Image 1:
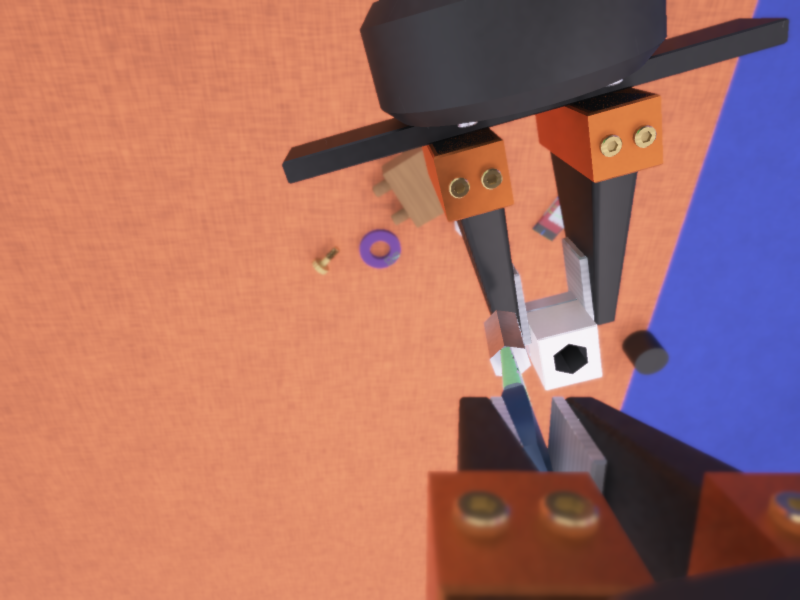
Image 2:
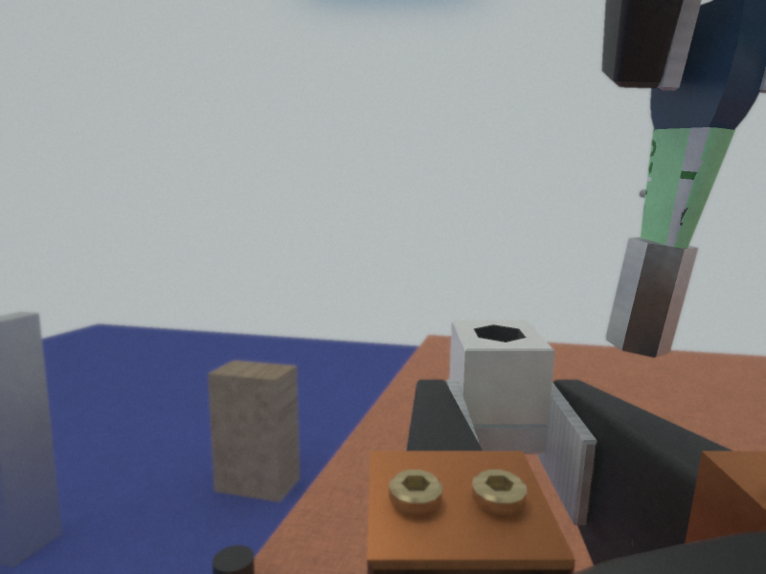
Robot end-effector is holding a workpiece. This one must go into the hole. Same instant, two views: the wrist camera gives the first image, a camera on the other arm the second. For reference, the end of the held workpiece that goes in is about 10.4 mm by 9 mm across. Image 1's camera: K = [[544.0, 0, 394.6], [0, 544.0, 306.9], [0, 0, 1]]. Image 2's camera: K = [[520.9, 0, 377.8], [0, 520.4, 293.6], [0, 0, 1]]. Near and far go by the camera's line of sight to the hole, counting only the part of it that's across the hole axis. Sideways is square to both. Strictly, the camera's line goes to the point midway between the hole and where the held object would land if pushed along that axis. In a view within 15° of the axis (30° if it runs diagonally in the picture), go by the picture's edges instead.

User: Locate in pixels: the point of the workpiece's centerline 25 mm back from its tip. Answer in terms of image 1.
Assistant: (514, 378)

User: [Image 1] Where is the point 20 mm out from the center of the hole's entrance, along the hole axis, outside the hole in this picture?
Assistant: (595, 399)

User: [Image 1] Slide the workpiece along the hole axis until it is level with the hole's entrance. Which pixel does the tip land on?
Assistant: (497, 315)

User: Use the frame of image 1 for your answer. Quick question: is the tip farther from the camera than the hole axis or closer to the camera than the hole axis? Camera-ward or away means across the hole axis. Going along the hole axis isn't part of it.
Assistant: Closer

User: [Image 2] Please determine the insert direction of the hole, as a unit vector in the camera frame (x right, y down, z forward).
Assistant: [0.00, 0.97, 0.26]

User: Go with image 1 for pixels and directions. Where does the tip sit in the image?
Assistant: (501, 324)

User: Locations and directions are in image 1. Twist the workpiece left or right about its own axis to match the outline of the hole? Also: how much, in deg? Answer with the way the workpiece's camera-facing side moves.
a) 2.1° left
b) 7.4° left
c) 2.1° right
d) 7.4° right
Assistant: d

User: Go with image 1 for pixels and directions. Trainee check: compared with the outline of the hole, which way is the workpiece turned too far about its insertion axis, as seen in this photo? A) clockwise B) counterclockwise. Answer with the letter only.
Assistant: B

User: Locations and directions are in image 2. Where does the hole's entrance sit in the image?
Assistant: (499, 333)

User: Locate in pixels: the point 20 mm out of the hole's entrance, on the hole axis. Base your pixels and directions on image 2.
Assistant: (505, 241)

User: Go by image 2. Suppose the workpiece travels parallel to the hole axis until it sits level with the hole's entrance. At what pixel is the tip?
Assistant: (633, 372)

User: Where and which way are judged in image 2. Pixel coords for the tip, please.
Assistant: (636, 346)

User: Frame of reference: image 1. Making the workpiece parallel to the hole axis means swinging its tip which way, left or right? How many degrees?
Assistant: 5.7° left

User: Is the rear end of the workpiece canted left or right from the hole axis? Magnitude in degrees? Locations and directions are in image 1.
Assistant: 5.7° left

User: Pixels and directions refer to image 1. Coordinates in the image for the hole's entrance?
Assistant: (570, 359)

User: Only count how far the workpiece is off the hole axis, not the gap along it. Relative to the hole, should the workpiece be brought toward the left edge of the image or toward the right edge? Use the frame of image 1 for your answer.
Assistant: It should be brought toward the right edge.

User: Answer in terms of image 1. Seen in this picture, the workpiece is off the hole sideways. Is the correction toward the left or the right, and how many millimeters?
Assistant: Toward the right, 13 mm

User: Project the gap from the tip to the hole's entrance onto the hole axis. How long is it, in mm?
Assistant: 5 mm
